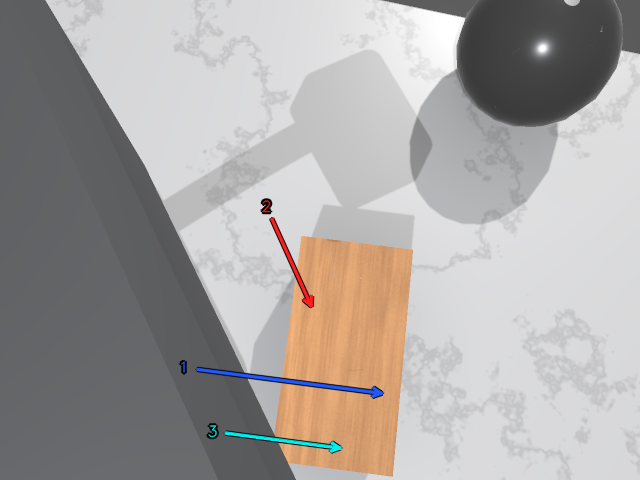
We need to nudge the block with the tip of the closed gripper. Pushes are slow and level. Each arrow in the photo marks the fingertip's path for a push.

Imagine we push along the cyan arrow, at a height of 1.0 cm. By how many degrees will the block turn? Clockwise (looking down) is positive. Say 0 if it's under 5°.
-25
